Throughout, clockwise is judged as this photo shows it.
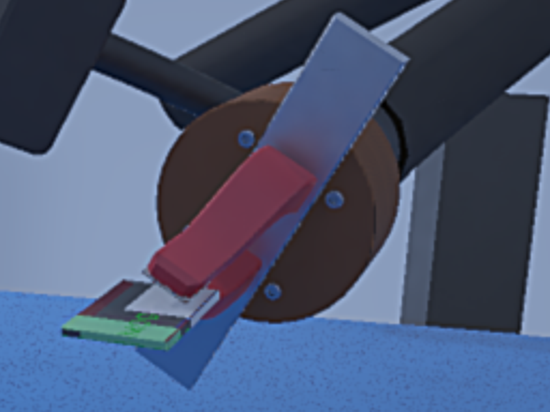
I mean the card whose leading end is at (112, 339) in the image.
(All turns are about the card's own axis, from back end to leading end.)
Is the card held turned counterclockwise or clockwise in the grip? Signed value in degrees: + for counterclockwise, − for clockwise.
31
